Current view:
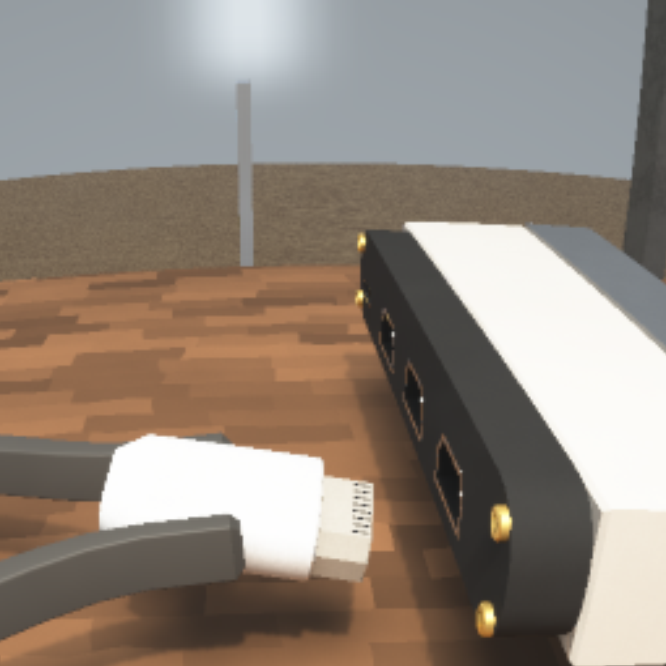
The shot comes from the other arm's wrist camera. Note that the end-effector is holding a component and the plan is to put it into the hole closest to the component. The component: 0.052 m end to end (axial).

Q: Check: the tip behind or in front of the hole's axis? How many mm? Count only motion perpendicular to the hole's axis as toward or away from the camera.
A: Unclear from this view: probably between 1.0 mm behind and 11.0 mm behind. A closer look or another angle would help.
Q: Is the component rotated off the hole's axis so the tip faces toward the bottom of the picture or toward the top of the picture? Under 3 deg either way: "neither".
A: down
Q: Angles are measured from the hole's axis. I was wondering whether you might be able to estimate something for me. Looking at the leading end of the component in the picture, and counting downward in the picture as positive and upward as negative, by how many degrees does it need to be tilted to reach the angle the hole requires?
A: -10°
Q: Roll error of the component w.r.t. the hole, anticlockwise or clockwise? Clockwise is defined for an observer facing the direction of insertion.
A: clockwise
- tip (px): (368, 526)
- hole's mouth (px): (448, 480)
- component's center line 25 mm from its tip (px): (243, 508)
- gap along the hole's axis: 15.1 mm
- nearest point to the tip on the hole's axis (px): (371, 481)
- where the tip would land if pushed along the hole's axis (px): (442, 525)
